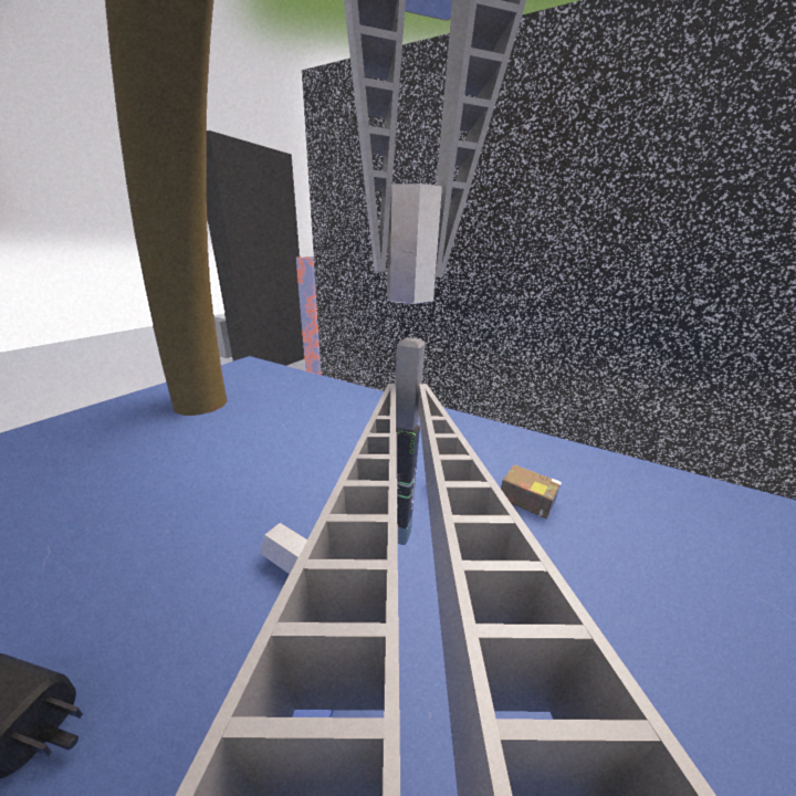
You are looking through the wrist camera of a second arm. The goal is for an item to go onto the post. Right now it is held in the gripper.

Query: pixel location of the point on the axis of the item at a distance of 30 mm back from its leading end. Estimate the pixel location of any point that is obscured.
(413, 213)

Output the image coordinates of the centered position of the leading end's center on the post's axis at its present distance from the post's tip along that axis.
(414, 301)

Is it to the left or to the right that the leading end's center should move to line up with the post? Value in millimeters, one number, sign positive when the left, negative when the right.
-2

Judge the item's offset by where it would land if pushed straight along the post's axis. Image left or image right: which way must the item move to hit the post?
Image right

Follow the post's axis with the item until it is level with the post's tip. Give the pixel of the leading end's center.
(407, 335)

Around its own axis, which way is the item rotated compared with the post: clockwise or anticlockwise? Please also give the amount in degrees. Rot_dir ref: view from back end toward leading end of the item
anticlockwise, 27 deg

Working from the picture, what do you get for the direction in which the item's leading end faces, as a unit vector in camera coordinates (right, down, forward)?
[-0.02, 0.88, 0.47]

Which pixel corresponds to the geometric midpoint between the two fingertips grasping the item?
(408, 274)

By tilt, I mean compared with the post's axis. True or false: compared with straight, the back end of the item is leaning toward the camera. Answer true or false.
true

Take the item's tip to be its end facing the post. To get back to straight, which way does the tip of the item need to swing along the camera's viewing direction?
Toward the camera

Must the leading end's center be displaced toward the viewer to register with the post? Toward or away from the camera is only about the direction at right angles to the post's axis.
yes

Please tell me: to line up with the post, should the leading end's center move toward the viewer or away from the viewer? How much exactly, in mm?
toward, 7 mm

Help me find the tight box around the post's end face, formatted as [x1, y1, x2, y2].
[399, 336, 423, 342]

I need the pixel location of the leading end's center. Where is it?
(409, 299)

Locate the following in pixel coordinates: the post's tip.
(411, 339)
